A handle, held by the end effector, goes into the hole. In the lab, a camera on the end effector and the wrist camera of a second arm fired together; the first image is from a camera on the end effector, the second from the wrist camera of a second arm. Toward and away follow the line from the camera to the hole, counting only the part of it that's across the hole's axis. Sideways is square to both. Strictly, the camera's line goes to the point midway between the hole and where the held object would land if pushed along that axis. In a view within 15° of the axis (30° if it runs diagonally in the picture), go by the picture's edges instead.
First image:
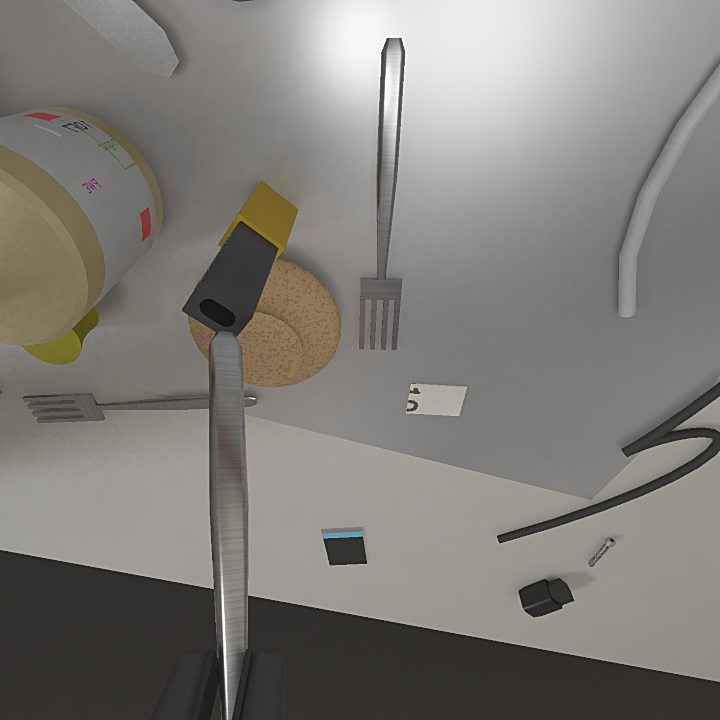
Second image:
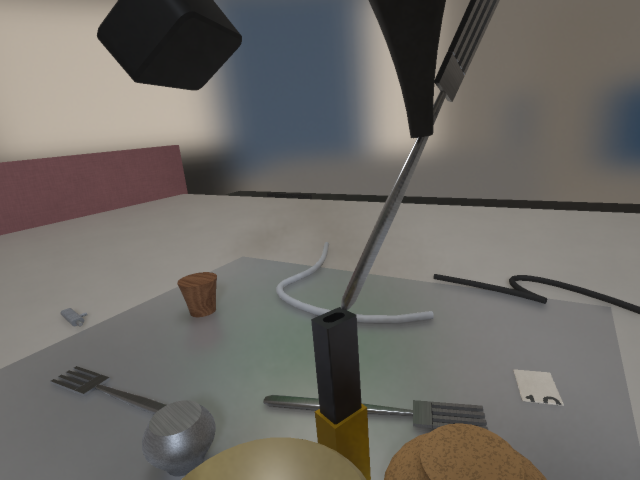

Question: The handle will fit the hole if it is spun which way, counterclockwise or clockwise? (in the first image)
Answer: clockwise
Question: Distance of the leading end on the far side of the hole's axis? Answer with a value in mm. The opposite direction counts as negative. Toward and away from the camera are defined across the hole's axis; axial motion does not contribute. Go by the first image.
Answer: 3
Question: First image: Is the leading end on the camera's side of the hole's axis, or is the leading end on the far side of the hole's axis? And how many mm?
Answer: far side, 3 mm
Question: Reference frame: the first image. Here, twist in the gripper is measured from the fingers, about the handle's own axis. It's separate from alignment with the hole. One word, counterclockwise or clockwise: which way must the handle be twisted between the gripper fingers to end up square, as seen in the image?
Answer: counterclockwise
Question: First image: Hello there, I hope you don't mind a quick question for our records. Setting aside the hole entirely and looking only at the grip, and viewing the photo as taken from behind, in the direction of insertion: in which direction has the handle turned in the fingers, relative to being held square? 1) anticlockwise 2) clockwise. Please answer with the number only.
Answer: 2
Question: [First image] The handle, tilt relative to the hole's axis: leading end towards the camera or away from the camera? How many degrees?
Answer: towards, 18 degrees
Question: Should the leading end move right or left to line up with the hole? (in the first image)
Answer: left
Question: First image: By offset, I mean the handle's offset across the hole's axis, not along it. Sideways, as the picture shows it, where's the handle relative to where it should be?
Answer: Too far right
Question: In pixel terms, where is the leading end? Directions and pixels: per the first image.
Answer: (225, 333)
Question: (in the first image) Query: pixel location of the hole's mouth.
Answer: (217, 313)
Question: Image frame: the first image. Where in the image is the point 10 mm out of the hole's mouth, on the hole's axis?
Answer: (206, 334)
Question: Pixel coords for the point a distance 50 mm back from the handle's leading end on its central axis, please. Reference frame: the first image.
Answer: (230, 537)
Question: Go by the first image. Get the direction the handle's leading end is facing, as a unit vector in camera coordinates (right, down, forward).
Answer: [-0.16, -0.87, 0.47]
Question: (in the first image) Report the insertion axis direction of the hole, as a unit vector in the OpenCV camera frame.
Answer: [0.01, -0.59, 0.81]
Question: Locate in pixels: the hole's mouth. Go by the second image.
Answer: (333, 317)
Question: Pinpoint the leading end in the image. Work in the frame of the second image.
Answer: (345, 308)
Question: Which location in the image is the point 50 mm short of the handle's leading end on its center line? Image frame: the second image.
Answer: (398, 191)
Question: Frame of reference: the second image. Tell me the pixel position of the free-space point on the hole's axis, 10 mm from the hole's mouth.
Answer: (332, 294)
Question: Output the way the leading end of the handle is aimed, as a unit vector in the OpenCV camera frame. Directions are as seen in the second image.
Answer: [-0.39, 0.90, 0.20]
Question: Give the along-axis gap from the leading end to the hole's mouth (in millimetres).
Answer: 3 mm
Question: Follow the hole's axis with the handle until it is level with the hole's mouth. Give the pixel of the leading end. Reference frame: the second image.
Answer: (345, 315)
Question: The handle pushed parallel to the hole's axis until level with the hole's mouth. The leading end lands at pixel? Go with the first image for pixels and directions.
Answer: (227, 327)
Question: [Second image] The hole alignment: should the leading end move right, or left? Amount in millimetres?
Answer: left, 5 mm
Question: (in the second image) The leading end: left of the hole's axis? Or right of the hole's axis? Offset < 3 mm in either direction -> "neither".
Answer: right
